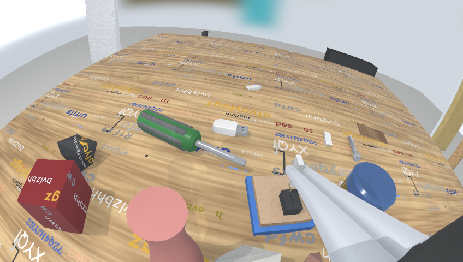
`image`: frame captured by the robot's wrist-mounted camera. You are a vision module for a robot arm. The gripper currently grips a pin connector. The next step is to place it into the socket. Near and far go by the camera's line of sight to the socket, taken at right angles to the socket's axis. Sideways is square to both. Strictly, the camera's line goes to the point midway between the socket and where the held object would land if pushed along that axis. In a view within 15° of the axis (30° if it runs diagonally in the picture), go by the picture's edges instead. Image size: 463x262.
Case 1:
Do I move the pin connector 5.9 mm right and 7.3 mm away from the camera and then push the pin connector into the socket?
No. That move goes the wrong way. Swing the pin connector's rear end 4° right and 5° away from the camera, pivoting on its lower end. Twist it 4° counterclockwise, as seen from its rear end. Move the pin connector 5.9 mm right and 7.3 mm towards the camera. Then guide it straight in.

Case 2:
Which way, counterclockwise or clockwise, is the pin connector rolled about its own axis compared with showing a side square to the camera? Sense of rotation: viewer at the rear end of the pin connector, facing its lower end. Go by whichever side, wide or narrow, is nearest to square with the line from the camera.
counterclockwise
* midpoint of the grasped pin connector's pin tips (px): (289,188)
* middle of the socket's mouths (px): (292,199)
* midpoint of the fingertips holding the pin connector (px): (295,168)
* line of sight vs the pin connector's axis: 37°
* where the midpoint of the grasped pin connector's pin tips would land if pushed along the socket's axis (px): (289,188)
